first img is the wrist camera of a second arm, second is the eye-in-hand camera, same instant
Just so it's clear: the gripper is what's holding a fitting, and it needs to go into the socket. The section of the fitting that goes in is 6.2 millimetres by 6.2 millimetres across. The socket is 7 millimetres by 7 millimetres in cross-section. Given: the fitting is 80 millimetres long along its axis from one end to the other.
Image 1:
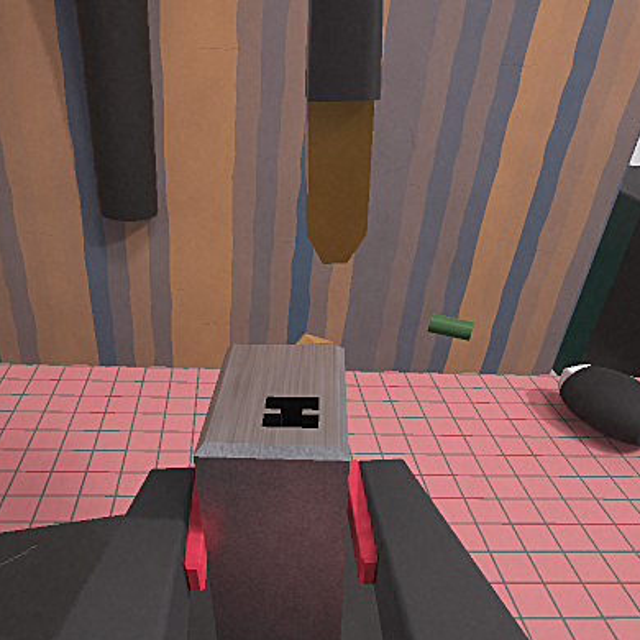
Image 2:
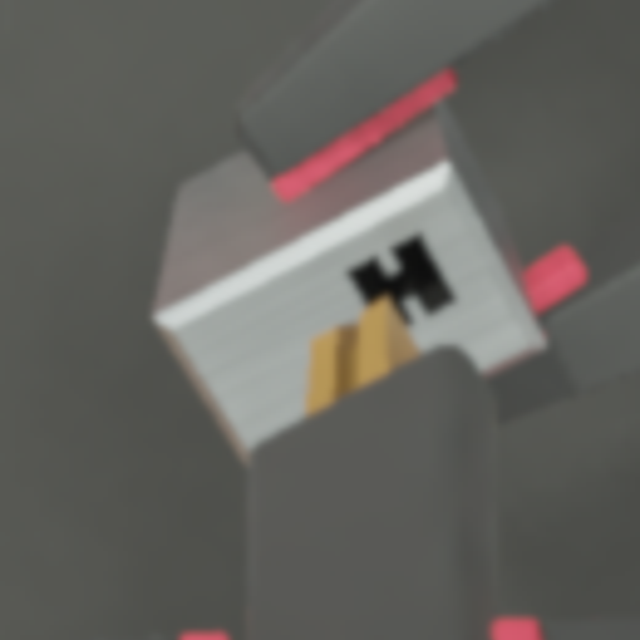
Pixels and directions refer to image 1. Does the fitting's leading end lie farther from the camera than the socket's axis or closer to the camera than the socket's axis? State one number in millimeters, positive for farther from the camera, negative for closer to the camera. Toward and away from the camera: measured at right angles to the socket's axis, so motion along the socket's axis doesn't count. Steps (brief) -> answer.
Image 1: leading end at [333, 260], socket at [291, 411]
Image 2: leading end at [371, 333], socket at [401, 286]
Let g be the gap along the axis, d the offset away from image 1's camera, and s the offset to the right in image 1
s ≈ 5.0 mm
In image 1 it looks 16.8 mm out along the axis: 0.83 g + 0.56 d - 0.02 s = 16.8
In image 2 it looks -2.7 mm across the axis (right is positive): -0.94 d - 0.35 s = -2.7
Solving: g = 19.7 mm, d = 1.0 mm
Final answer: 1.0
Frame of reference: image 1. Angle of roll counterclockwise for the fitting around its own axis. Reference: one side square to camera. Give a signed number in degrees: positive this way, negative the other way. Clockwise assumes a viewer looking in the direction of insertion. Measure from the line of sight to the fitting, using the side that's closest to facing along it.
4
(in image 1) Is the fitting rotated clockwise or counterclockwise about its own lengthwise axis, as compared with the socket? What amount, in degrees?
3° counterclockwise
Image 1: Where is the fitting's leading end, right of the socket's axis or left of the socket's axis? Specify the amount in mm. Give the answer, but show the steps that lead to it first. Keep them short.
Leading end at [333, 260], socket at [291, 411]
Gap along the axis ≈ 19.7 mm
Pushed straight in, it lands at [330, 407]
Its miss has a component of 38.5 px right
Scale that way ≈ 7.78 px/mm
Offset = 38.5 / 7.78 = 4.9 mm
Final answer: 4.9 mm right
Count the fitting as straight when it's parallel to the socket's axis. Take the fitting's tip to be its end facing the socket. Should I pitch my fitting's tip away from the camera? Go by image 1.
Yes.
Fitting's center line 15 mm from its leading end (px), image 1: [338, 110]
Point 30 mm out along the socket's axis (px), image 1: [287, 165]
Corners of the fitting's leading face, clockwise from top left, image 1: [321, 257], [344, 256], [346, 263], [322, 263]
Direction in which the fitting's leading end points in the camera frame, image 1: [0.03, 0.87, 0.49]
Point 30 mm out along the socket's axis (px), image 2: [425, 442]
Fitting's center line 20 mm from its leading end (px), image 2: [370, 461]
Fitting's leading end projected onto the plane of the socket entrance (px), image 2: [362, 243]
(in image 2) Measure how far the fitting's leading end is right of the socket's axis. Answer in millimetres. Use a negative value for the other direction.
-2.8
